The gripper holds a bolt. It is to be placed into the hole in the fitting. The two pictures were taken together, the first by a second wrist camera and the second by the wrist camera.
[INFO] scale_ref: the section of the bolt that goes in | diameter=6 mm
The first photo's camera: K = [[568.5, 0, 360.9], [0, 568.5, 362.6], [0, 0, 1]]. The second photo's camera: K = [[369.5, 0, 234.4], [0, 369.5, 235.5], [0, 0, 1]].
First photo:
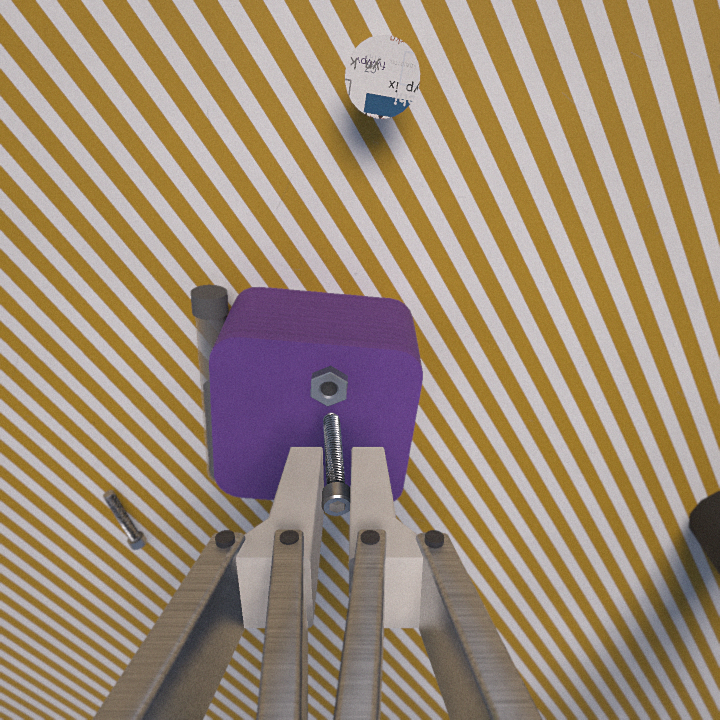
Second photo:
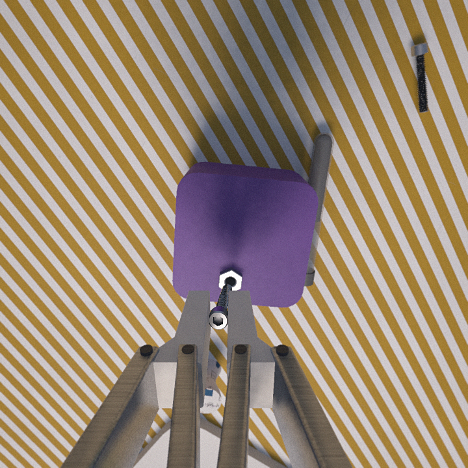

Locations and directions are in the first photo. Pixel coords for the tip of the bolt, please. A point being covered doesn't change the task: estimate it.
[331, 418]

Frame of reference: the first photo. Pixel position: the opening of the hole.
[328, 390]

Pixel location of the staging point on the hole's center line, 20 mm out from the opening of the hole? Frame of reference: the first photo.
[326, 422]

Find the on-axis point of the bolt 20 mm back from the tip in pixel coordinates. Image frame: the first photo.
[334, 459]

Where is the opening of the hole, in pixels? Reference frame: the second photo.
[230, 282]

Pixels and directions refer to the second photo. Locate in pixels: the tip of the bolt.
[227, 289]

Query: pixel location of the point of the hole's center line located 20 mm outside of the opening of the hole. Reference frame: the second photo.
[229, 298]

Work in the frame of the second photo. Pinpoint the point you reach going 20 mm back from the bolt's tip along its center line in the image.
[223, 303]

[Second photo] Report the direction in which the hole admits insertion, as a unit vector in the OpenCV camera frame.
[0.00, -0.32, 0.95]

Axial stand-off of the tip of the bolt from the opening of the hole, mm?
14 mm

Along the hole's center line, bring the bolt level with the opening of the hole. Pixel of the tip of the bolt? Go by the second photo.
[227, 277]

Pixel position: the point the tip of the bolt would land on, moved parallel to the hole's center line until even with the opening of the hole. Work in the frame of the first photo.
[333, 396]

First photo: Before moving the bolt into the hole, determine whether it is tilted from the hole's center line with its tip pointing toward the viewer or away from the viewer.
toward

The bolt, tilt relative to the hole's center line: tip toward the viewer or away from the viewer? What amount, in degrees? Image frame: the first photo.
5.1 degrees toward

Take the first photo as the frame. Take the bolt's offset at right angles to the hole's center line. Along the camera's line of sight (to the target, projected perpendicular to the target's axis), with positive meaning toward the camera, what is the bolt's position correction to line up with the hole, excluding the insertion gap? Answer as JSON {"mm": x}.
{"mm": 3}

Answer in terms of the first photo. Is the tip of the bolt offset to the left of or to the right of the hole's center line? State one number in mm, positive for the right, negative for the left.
2

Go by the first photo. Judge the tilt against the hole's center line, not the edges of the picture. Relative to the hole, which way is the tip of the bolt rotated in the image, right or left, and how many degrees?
Left, 5.3 degrees

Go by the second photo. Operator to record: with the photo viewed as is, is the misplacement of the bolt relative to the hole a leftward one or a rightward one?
Leftward

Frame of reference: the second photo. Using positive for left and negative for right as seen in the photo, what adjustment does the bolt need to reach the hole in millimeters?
-2 mm
